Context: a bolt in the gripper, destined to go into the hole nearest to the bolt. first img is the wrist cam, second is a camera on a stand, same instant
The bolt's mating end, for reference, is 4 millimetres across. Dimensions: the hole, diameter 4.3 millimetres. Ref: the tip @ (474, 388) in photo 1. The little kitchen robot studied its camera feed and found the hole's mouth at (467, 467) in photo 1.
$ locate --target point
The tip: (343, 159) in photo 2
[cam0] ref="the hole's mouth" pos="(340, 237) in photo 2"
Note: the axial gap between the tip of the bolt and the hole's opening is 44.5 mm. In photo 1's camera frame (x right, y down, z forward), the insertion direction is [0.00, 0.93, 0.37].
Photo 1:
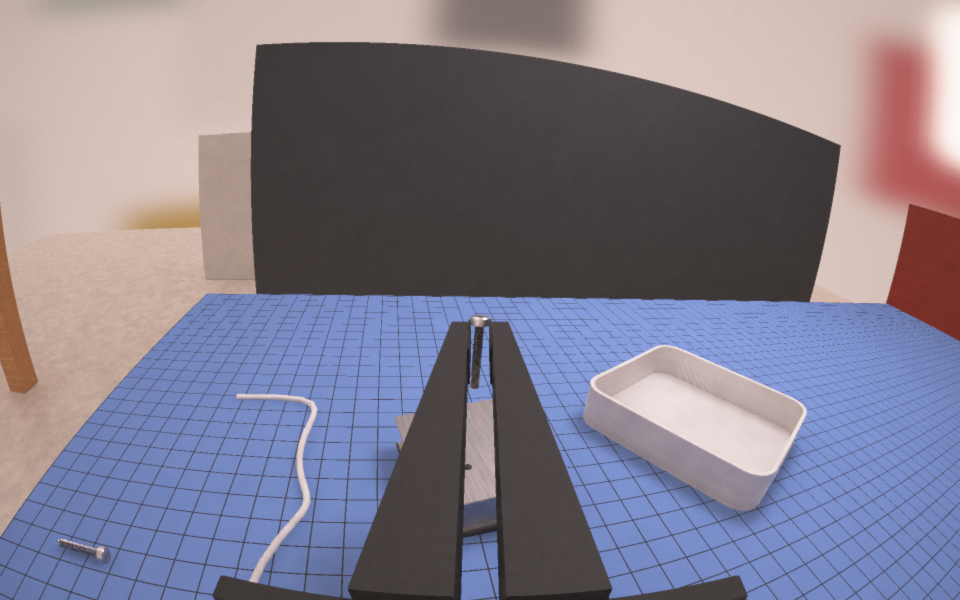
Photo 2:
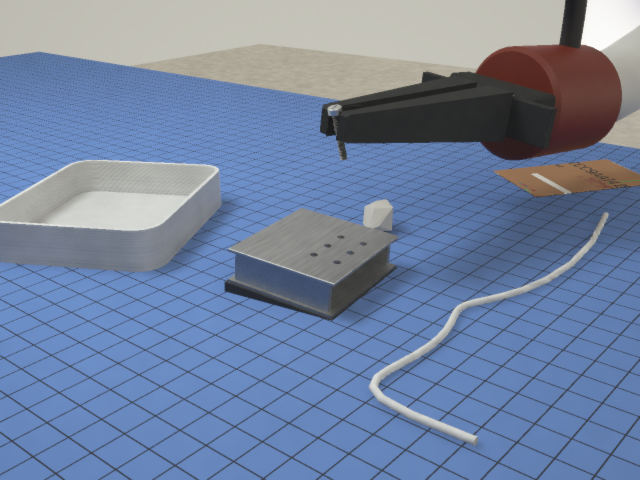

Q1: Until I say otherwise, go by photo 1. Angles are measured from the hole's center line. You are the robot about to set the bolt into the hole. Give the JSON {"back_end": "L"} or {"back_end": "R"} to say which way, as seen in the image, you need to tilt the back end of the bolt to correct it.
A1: {"back_end": "L"}
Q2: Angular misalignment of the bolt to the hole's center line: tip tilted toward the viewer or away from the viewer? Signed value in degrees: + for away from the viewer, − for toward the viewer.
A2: -14
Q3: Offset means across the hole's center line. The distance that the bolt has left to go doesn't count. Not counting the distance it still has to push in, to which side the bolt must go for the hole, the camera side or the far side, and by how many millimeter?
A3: To the far side, 1 mm.
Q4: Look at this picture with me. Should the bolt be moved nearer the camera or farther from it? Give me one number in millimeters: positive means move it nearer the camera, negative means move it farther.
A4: -1 mm
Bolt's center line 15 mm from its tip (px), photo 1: (477, 352)
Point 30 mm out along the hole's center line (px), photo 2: (344, 186)
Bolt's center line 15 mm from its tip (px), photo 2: (339, 133)
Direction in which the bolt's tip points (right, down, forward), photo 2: [0.18, 0.85, 0.49]
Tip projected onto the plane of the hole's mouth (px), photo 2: (338, 234)
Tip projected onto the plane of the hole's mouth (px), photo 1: (474, 468)
